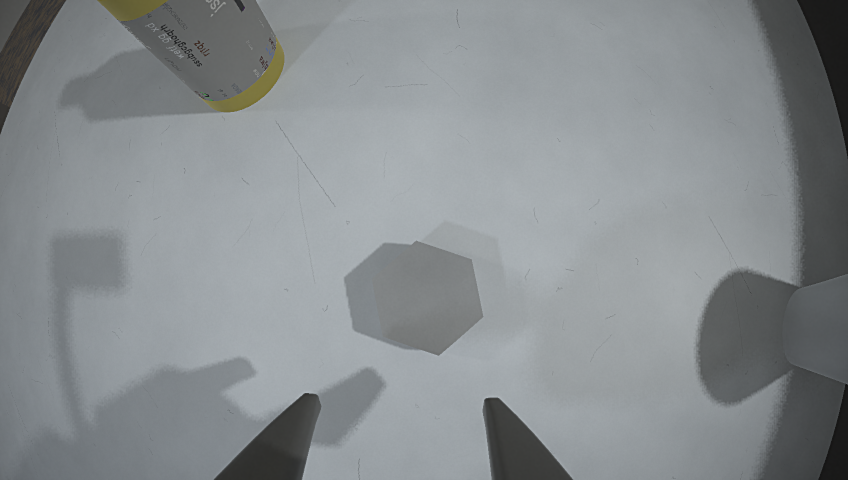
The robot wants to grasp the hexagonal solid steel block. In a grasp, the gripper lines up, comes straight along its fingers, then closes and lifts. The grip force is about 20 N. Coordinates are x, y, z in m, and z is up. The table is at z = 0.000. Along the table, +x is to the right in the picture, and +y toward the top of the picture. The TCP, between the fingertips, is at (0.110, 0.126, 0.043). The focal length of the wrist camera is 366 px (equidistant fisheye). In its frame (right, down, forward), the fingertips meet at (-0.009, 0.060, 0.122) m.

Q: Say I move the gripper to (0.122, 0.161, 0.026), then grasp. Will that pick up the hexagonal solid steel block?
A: No.
